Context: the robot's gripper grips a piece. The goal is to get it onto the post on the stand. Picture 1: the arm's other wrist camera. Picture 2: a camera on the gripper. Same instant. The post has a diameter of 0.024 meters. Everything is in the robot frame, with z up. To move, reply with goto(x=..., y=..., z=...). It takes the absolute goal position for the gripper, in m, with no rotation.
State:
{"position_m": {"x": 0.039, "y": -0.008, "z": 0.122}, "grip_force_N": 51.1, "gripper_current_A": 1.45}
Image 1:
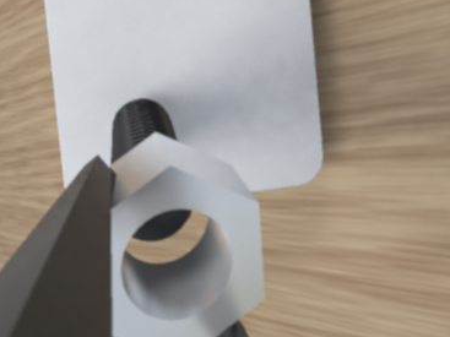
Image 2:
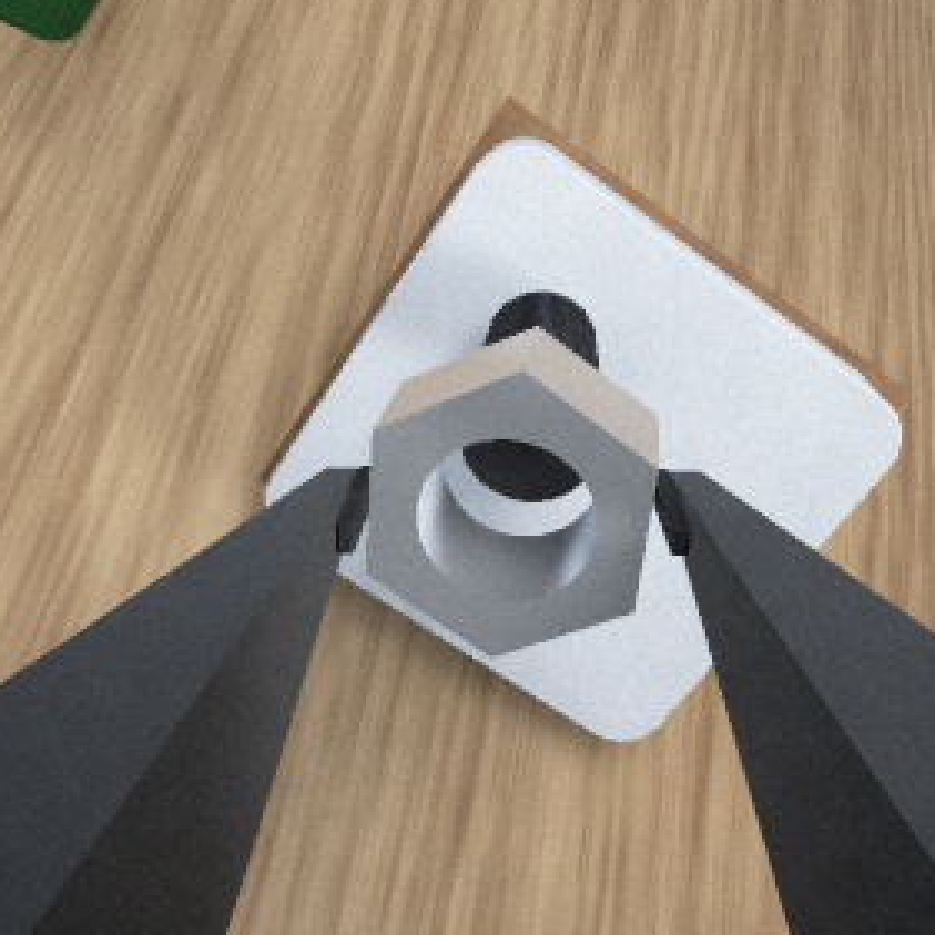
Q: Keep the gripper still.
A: goto(x=0.039, y=-0.008, z=0.122)
